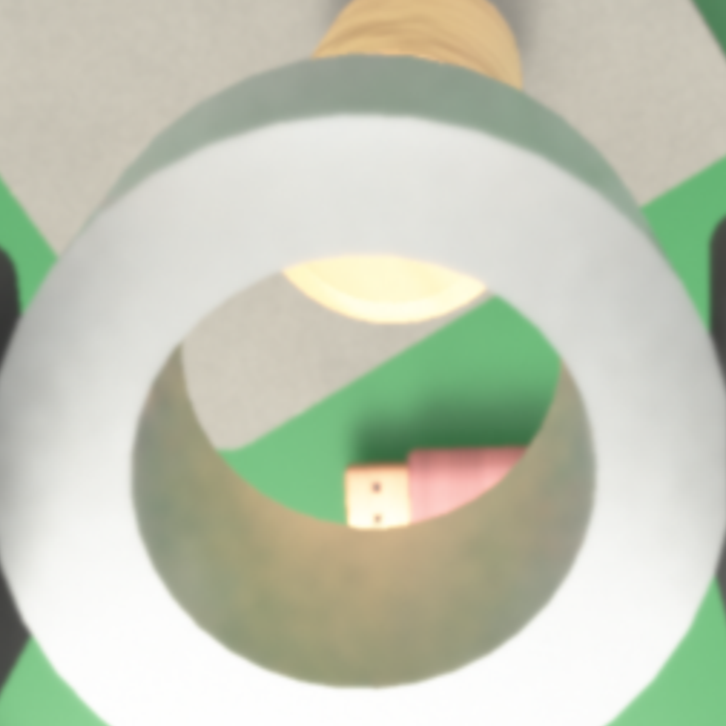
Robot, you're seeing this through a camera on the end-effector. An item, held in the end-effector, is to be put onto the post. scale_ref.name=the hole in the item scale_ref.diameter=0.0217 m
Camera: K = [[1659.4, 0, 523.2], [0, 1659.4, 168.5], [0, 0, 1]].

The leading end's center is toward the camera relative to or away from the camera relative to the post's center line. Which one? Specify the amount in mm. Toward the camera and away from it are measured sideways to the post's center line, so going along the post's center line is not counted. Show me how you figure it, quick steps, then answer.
Leading end at (373, 351), post at (389, 195)
Gap along the axis ≈ 21.3 mm
Pushed straight on, it lands at (395, 249)
Its miss has a component of 51.2 px away from the camera
Scale that way ≈ 13.9 px/mm
Offset = 51.2 / 13.9 = 3.7 mm
Answer: 3.7 mm away

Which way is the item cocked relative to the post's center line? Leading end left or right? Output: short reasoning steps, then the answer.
Leading end at (373, 351)
10 mm back along its center line: (369, 415)
If it were straight, that would be at (359, 415)
The difference has a component of 9.8 px right
At about 19.51 px/mm, that's 9.8 / 19.51 = 0.5 mm
Its rear end leans asin(0.5 / 10) = 3° that way, so its leading end points left
Answer: Left

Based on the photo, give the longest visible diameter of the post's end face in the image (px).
226

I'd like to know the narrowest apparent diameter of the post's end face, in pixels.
217

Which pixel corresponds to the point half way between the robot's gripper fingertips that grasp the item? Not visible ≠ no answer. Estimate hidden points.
(373, 419)

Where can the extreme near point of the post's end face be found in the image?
(415, 87)

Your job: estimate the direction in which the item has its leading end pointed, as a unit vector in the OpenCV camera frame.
[-0.07, -0.22, 0.97]

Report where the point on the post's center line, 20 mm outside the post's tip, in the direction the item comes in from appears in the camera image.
(367, 279)
